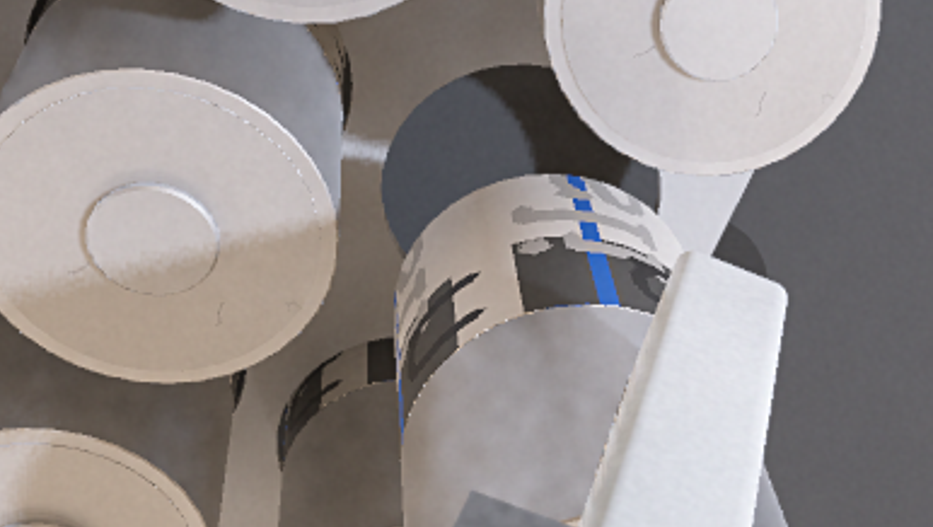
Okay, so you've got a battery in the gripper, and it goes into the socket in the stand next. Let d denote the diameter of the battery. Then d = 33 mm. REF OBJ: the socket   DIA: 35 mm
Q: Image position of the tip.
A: (547, 308)
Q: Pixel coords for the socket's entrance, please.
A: (524, 195)
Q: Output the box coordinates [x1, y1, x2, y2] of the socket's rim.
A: [381, 64, 660, 315]
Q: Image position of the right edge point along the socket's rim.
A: (659, 174)
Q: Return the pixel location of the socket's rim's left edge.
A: (384, 217)
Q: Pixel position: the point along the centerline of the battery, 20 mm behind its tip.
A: (567, 403)
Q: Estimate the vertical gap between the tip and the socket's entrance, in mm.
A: 30
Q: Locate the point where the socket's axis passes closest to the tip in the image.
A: (546, 310)
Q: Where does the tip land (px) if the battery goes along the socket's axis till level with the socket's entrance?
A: (525, 193)
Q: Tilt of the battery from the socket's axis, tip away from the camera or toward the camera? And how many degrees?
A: 0 deg
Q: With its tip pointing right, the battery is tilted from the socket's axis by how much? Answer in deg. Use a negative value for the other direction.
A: 0
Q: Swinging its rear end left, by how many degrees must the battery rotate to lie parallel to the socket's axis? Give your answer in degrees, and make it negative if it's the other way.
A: 0
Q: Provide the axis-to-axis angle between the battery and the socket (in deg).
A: 1
